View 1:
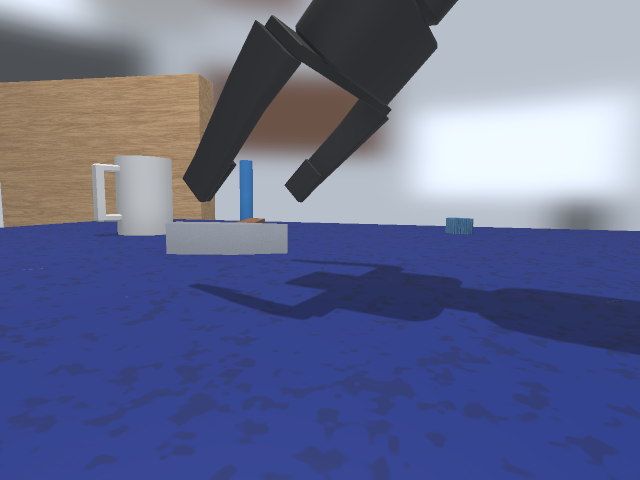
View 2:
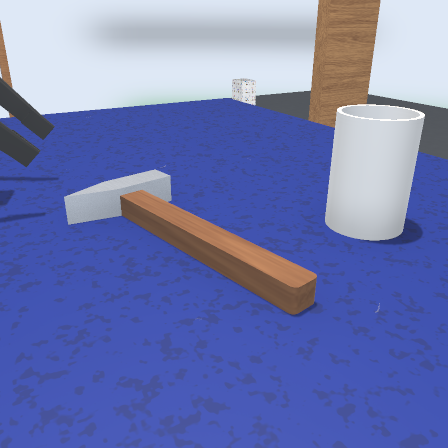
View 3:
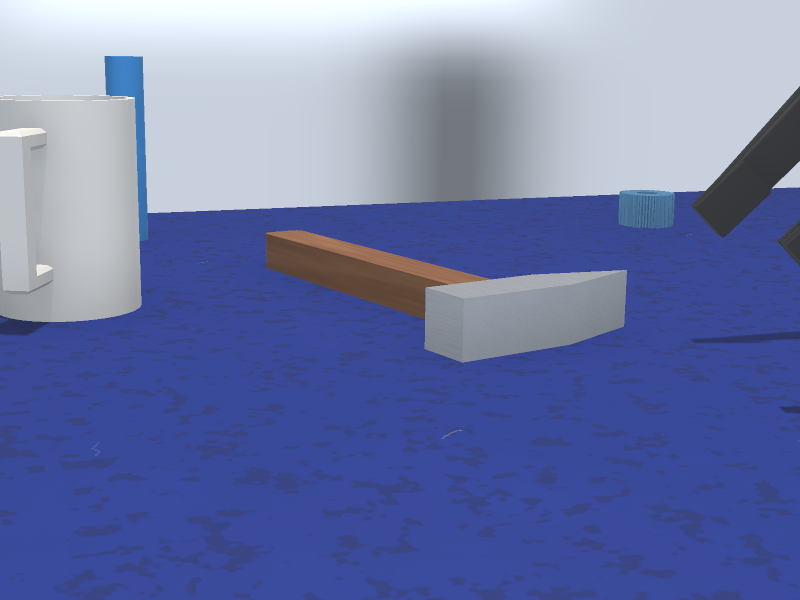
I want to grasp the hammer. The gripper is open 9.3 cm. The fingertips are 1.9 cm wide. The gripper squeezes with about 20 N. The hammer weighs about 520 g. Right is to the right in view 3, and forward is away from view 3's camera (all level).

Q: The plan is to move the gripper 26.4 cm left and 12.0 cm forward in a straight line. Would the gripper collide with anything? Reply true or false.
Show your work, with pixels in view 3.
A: Path of the gripper's tip: [747, 239] to [139, 195]
Height above the table: 5.4 cm to 5.4 cm
Nothing is in the way.
Answer: false
